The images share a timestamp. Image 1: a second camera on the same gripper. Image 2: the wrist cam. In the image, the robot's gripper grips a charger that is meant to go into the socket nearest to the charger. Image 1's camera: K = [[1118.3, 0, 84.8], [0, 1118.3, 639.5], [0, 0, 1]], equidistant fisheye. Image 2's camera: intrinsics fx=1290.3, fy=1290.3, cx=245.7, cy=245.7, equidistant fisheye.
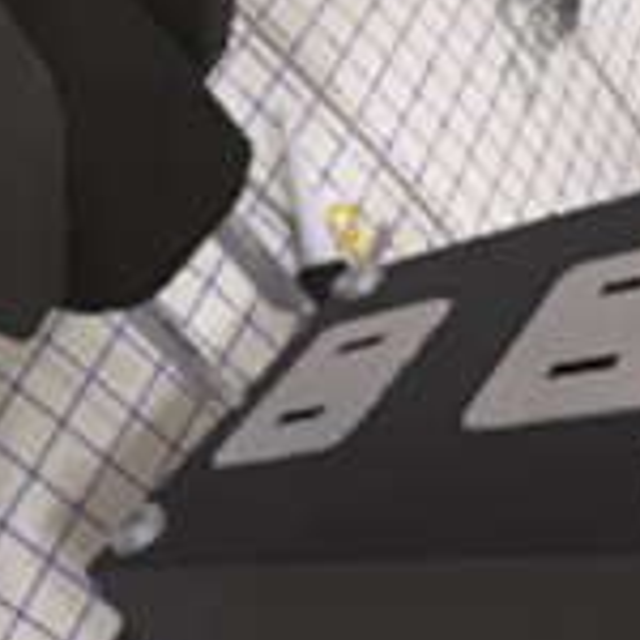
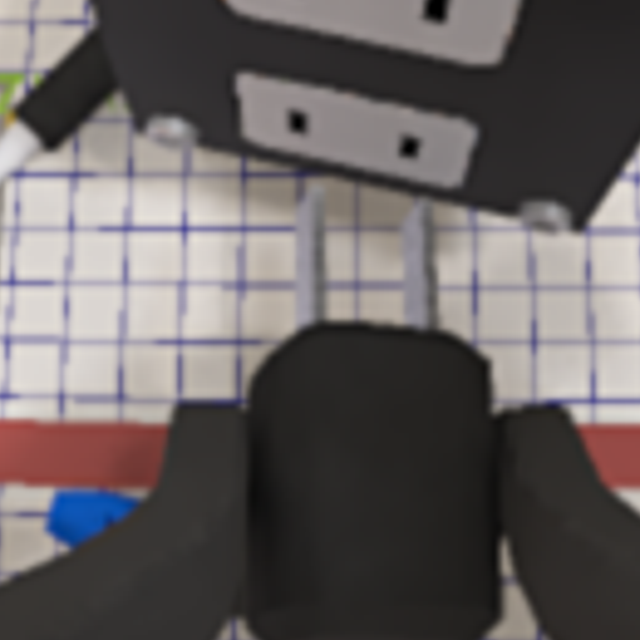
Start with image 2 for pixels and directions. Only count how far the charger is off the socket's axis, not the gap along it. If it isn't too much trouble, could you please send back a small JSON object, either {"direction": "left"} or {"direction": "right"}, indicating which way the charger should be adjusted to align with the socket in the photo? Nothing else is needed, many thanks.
{"direction": "left"}
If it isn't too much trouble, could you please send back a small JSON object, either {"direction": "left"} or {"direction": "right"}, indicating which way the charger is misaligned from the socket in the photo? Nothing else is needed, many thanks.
{"direction": "right"}
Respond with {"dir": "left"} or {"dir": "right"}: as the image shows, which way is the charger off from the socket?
{"dir": "right"}
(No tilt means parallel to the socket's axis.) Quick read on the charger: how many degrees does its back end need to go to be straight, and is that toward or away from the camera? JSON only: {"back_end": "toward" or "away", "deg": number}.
{"back_end": "away", "deg": 11}
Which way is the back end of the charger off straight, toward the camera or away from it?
Toward the camera, by 11°.
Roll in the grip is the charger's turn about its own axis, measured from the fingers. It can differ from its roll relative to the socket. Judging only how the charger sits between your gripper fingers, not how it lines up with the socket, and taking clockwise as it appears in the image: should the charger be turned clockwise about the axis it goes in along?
No
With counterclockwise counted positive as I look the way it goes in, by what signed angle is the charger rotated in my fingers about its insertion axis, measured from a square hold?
-15°
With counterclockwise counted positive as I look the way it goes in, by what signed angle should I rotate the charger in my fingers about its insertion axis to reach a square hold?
15°
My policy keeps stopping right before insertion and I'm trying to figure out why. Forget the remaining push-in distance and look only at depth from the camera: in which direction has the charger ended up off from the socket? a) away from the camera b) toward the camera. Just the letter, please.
a
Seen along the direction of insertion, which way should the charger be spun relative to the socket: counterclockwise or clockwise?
It should be spun counterclockwise.
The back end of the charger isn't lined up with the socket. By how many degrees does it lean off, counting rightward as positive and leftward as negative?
+13°
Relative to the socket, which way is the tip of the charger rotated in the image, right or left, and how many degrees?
Left, 13 degrees
